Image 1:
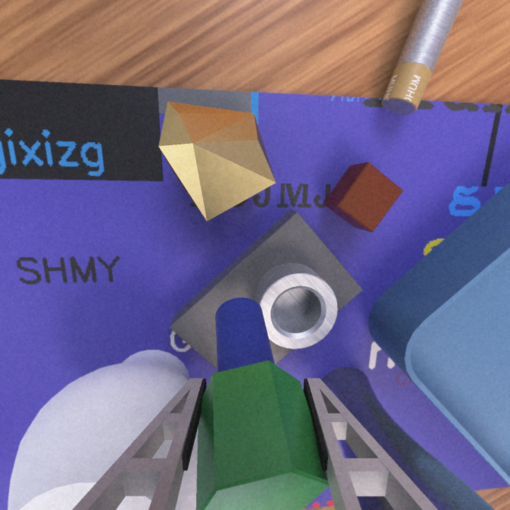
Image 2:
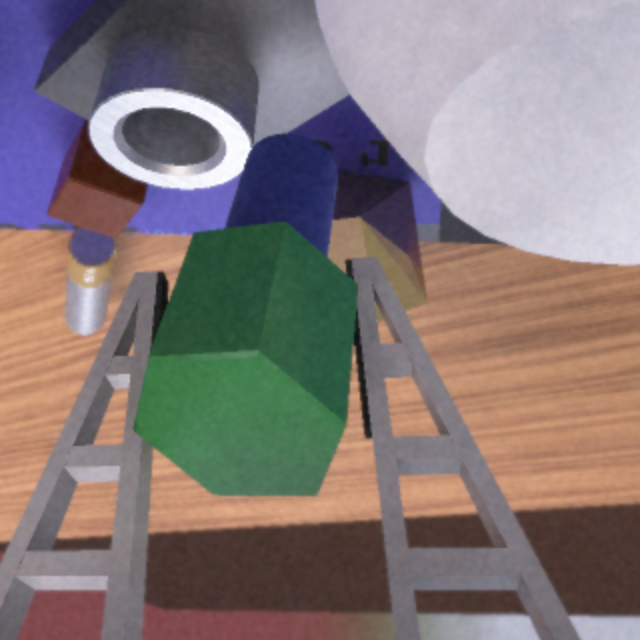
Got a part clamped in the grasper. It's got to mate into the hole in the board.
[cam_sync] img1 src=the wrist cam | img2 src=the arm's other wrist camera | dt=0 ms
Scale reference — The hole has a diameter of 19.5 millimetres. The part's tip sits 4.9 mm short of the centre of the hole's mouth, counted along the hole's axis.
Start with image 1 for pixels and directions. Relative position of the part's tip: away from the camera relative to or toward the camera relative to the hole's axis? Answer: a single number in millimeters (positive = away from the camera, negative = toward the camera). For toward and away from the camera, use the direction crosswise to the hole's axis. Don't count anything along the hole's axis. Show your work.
Image 1: tip at (239, 315), hole at (298, 312)
Image 2: tip at (291, 172), hole at (169, 143)
Let g be the gap along the axis, d the offset away from image 1's camera, and s the offset to the right in image 1
s ≈ -21.6 mm
In image 1 it looks -9.8 mm out along the axis: 0.49 g + 0.86 d + 0.17 s = -9.8
In image 2 it looks 1.0 mm out along the axis: 0.82 g - 0.45 d + 0.35 s = 1.0
Solving: g = 5.0 mm, d = -10.0 mm
Answer: -10.0

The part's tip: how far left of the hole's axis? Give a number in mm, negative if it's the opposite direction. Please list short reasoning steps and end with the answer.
Tip at (239, 315), hole at (298, 312)
Gap along the axis ≈ 4.9 mm
Pushed straight in, it lands at (238, 309)
Its miss has a component of 55.6 px left
Scale that way ≈ 2.58 px/mm
Offset = 55.6 / 2.58 = 21.6 mm
Answer: 21.6

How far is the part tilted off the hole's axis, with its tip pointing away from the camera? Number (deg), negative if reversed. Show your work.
If it were straight, the part would be seen about 26° from end-on
It's seen about 46° from end-on
Its tail end leans 46 - 26 = 20° away from the camera, so its tip points toward the camera
Answer: -20
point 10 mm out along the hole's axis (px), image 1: (305, 325)
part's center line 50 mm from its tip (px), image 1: (261, 482)
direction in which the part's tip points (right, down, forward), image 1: [-0.15, -0.54, 0.83]
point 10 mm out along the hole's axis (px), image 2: (160, 187)
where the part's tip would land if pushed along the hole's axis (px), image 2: (292, 150)

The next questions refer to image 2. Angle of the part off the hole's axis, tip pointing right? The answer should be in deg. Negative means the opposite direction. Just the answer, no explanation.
7

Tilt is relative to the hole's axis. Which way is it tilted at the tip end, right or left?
right

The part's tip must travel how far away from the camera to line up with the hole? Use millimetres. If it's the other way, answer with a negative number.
3.2

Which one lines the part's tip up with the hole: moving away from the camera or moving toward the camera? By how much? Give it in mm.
away, 3.2 mm
